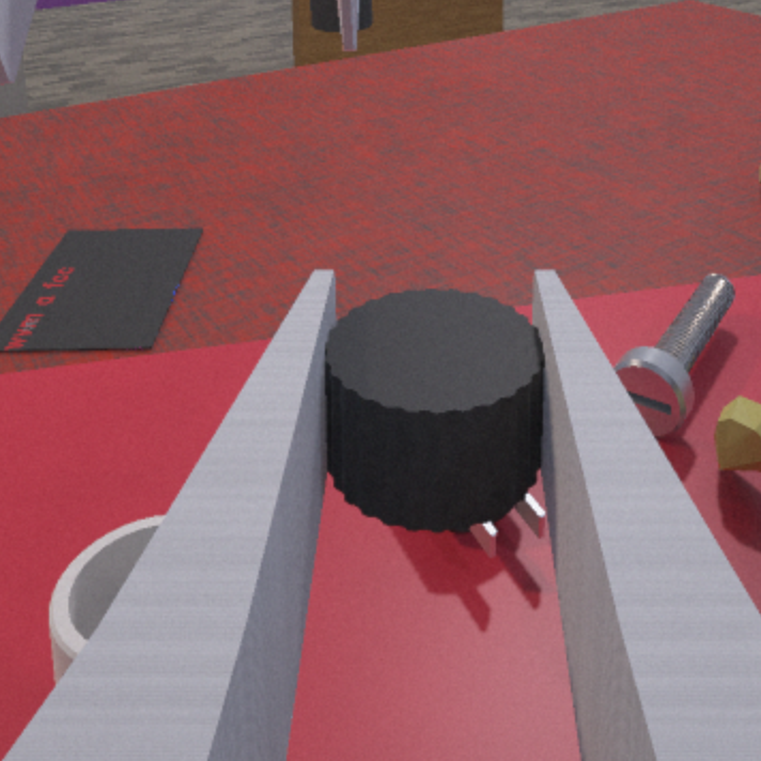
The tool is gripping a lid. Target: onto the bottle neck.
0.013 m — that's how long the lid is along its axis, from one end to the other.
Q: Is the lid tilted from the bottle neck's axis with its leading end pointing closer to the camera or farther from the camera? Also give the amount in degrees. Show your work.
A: Leading end at (433, 452)
10 mm back along its center line: (434, 368)
If it were straight, that would be at (434, 368)
The difference has a component of 0.2 px closer to the camera
At about 5.74 px/mm, that's 0.2 / 5.74 = 0.0 mm
Its top leans asin(0.0 / 10) = 0° that way
So: 0 degrees

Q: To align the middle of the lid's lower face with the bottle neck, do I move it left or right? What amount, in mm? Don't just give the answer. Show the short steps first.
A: Leading end at (433, 452), bottle neck at (153, 583)
Gap along the axis ≈ 1.8 mm
Pushed straight on, it lands at (433, 468)
Its miss has a component of 283.3 px right
Scale that way ≈ 10.27 px/mm
Offset = 283.3 / 10.27 = 27.6 mm
So: 27.6 mm left

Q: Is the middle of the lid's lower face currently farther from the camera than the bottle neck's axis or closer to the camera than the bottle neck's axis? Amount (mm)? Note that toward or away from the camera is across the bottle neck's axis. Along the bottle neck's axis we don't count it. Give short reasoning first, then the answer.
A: Leading end at (433, 452), bottle neck at (153, 583)
Gap along the axis ≈ 1.8 mm
Pushed straight on, it lands at (433, 468)
Its miss has a component of 83.4 px farther from the camera
Scale that way ≈ 7.36 px/mm
Offset = 83.4 / 7.36 = 11.3 mm
So: 11.3 mm farther
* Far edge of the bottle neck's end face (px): (164, 512)
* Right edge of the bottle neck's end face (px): (252, 571)
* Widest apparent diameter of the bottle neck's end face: 212 px
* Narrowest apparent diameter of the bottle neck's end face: 144 px
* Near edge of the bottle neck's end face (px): (139, 667)
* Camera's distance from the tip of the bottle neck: 10.7 cm
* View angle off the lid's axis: 53 degrees
